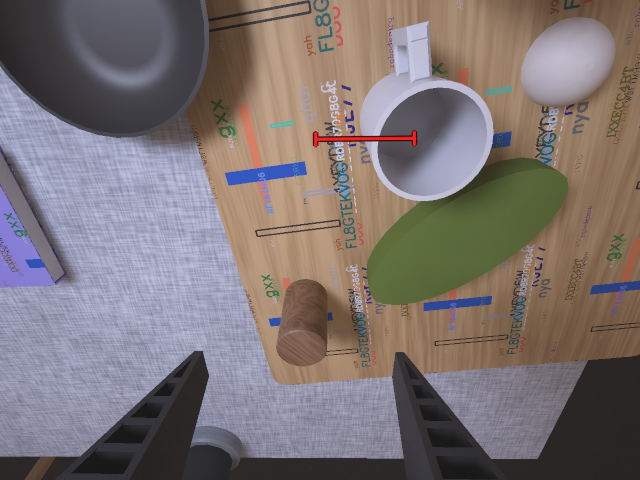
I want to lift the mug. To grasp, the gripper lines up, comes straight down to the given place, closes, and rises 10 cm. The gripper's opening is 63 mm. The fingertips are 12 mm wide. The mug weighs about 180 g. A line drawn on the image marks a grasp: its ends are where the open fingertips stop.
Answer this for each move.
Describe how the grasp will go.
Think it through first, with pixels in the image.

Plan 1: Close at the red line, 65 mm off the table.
Open fingertips: (315, 139) and (414, 138)
Way in: clear.
The fingers overlap it by 21 mm from their tips.
Width at the pads: 5 mm
Once gripped, the pads press on it head-on.
Weight: about 180 g
Center of mass: (412, 118), 32 mm horizontally from the middle of where it's gripped
The pads can hold that.
Answer: It's held firmly, and lifts cleanly.
